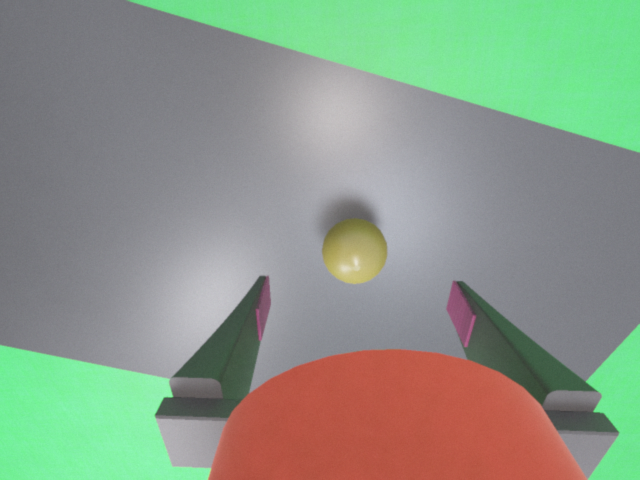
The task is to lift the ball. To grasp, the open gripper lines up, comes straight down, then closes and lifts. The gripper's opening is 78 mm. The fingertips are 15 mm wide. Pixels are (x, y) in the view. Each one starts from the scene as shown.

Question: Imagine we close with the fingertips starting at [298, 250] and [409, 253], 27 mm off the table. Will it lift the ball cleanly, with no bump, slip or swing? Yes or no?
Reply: Yes

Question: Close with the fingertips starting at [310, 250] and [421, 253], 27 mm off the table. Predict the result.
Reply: It's held firmly, and lifts cleanly.

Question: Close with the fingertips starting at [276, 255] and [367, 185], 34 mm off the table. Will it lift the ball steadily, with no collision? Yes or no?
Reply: No

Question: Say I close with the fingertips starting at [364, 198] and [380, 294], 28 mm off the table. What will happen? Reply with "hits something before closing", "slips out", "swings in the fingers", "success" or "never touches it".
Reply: success
